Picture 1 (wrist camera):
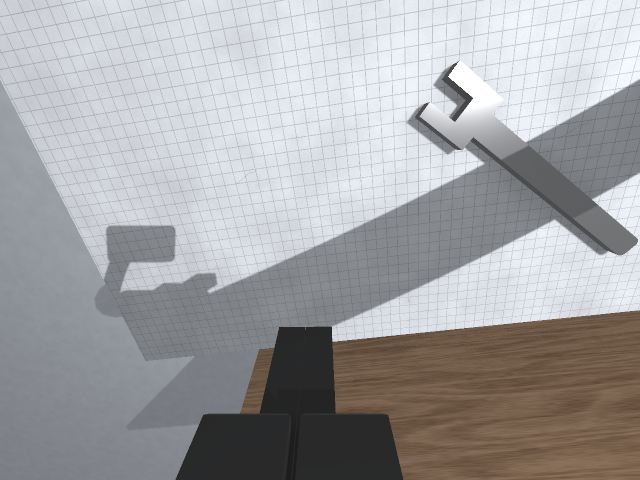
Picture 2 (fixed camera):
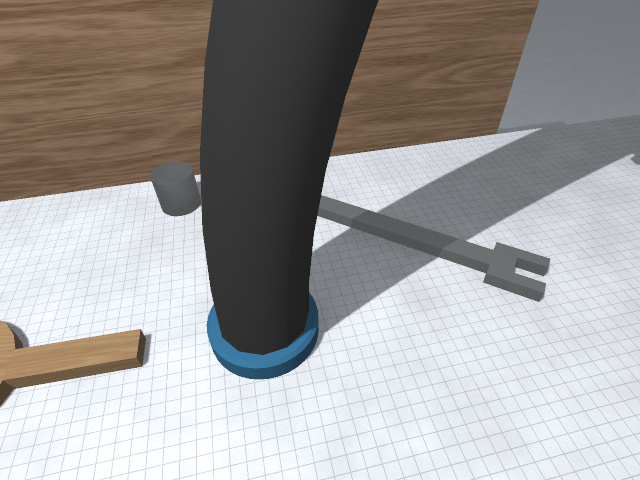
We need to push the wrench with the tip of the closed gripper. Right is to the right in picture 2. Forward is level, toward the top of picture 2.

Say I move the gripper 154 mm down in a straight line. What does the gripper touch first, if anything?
Nothing
